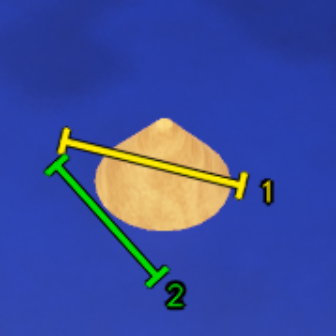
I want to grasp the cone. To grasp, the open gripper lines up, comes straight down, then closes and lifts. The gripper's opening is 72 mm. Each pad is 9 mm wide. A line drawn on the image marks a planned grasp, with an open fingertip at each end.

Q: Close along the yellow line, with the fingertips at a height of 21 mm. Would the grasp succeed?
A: No
